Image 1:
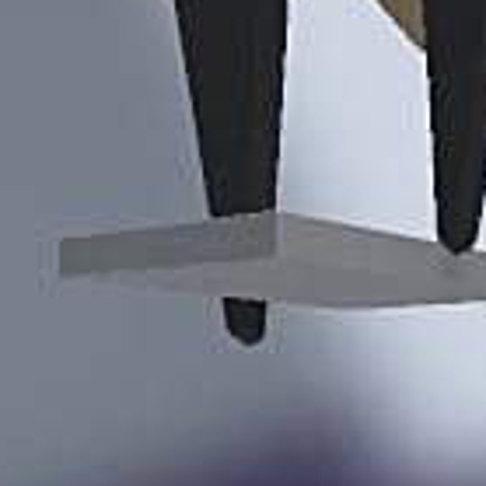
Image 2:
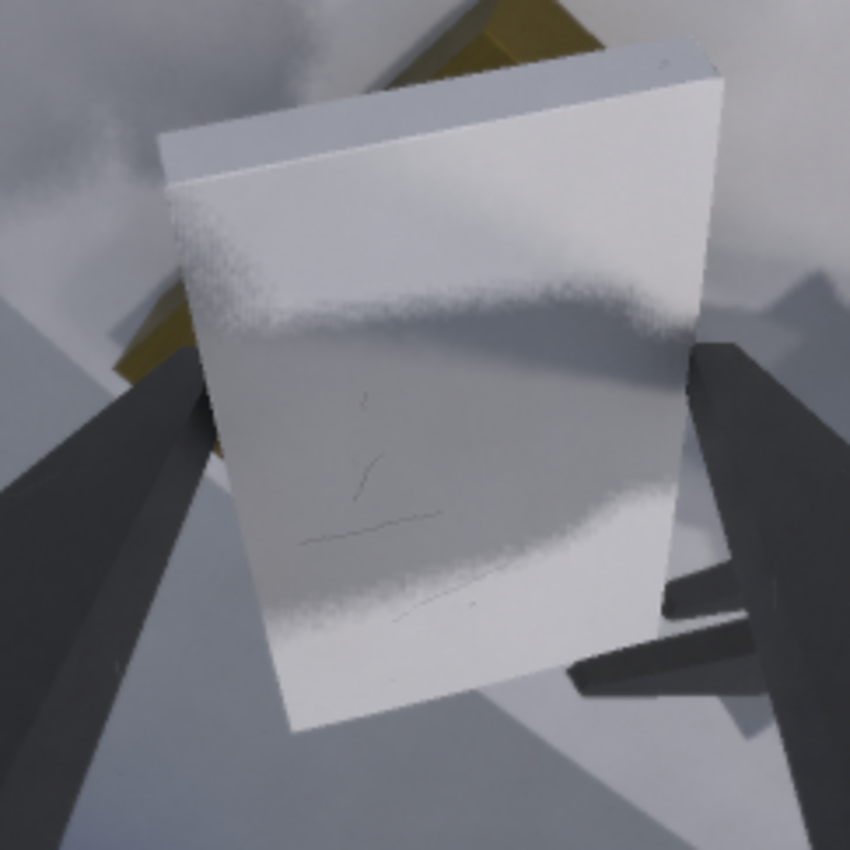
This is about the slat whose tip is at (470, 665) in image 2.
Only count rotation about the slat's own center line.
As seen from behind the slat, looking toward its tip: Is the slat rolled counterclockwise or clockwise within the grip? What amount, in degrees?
counterclockwise, 17°

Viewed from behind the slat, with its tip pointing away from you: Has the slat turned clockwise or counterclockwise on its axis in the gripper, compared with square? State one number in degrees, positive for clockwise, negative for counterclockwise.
-17

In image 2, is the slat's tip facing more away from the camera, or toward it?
away

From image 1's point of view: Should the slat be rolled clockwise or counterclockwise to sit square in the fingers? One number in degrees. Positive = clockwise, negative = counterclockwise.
-17

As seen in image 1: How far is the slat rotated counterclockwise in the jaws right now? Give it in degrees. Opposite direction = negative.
-17
